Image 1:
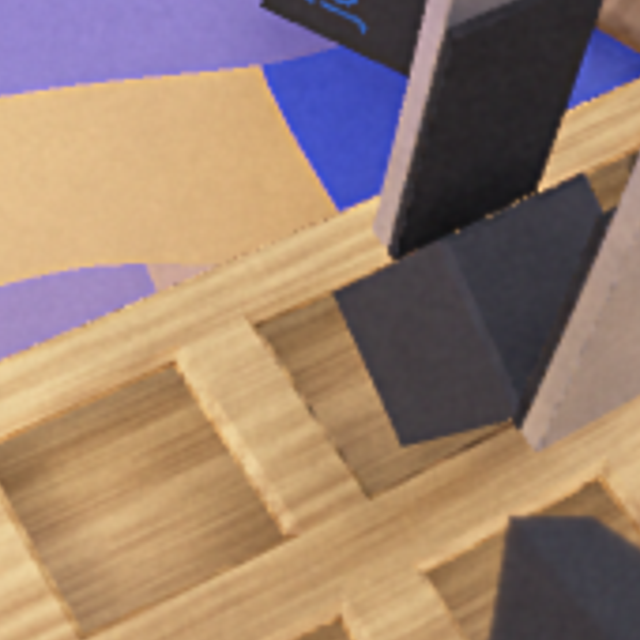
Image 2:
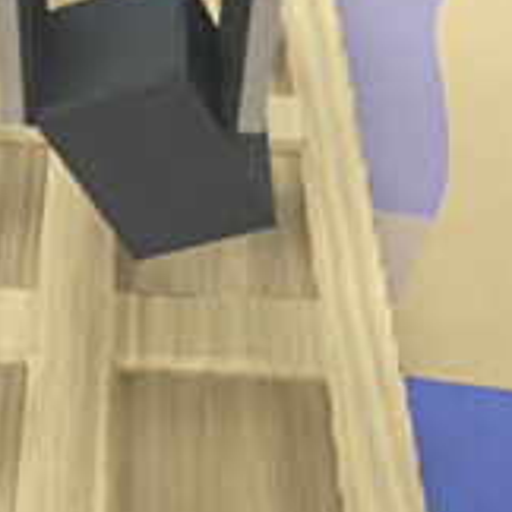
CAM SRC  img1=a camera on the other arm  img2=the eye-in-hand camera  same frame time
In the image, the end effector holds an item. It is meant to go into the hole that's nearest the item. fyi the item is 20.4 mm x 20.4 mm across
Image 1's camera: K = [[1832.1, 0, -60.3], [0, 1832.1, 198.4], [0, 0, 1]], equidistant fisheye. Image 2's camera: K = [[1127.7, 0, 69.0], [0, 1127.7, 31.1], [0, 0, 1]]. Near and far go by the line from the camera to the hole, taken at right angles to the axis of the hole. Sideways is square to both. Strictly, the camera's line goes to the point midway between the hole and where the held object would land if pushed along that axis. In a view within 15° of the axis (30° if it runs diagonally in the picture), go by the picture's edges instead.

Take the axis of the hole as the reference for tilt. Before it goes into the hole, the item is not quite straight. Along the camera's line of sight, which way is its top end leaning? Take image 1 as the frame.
Toward the camera

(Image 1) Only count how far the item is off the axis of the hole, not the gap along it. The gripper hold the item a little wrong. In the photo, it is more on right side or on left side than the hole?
Right side

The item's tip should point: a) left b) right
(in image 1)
b

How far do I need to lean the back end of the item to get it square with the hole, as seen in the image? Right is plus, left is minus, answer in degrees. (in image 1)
-19°

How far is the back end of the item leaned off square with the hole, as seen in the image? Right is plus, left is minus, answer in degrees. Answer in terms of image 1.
19°
